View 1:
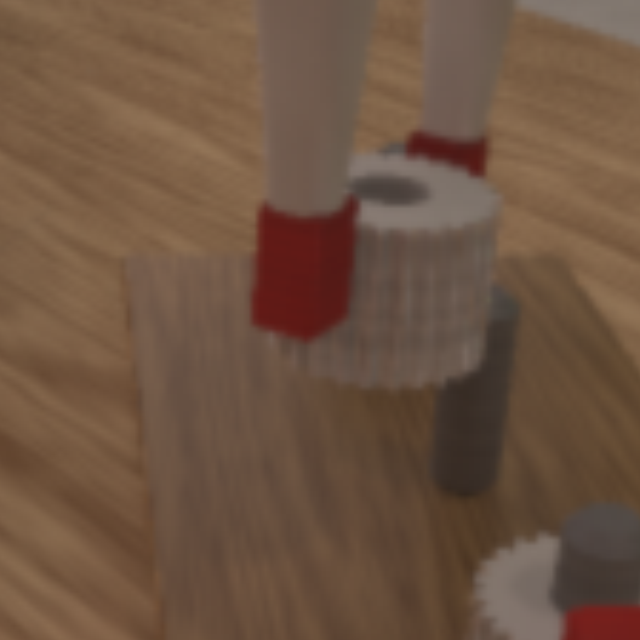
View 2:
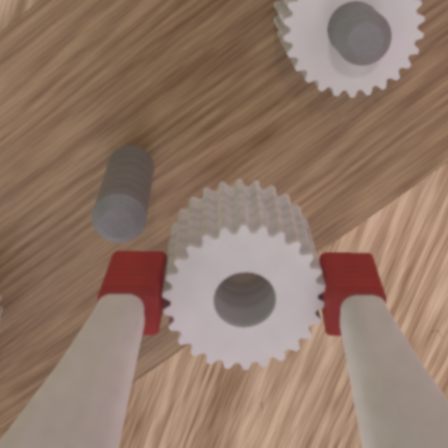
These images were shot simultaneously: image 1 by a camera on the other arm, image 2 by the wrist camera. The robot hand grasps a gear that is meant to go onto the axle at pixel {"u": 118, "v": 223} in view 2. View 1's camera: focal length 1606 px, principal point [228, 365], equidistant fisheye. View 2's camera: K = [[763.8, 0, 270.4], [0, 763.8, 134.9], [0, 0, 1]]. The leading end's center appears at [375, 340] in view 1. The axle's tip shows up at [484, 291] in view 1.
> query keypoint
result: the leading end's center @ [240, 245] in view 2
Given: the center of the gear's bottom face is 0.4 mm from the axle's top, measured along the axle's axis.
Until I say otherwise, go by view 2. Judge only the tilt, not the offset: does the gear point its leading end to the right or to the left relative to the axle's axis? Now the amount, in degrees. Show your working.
Leading end at [240, 245]
20 mm back along its center line: [244, 298]
If it were straight, that would be at [246, 299]
The difference has a component of 1.7 px to the left
At about 5.9 px/mm, that's 1.7 / 5.9 = 0.3 mm
Its rear end leans asin(0.3 / 20) = 1° that way, so its leading end points to the right
=> 1° right
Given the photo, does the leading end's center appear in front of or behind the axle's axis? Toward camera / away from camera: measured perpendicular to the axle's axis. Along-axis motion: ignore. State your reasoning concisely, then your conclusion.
View 2: leading end at [240, 245], axle at [118, 223]
View 1: leading end at [375, 340], axle at [484, 291]
Let g be the gap along the axis, d the offset away from view 2's camera, and s the offset to the right in view 2
s ≈ 23.4 mm
In view 2 it looks -0.5 mm out along the axis: 0.44 g + 0.88 d - 0.16 s = -0.5
In view 1 it looks -7.7 mm out along the axis: 0.91 g + 0.17 d - 0.37 s = -7.7
Solving: g = 0.4 mm, d = 3.5 mm
=> Behind
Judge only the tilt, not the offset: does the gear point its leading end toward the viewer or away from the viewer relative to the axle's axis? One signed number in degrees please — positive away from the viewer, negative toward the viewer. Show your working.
If it were straight, the gear would be seen about 27° from end-on
It's seen about 27° from end-on
Its rear end leans 27 - 27 = 0°
=> 0
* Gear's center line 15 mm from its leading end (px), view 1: [386, 230]
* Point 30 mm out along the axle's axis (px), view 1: [506, 82]
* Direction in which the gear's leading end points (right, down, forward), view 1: [-0.05, 0.89, 0.45]
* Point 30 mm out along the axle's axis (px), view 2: [98, 308]
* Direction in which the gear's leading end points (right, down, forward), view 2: [-0.08, -0.32, 0.95]
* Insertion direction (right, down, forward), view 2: [-0.09, -0.32, 0.94]
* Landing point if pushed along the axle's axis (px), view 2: [240, 244]
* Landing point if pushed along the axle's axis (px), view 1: [375, 342]
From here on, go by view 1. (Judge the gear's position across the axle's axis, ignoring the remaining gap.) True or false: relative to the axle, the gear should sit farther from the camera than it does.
True
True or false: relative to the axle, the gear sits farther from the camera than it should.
False
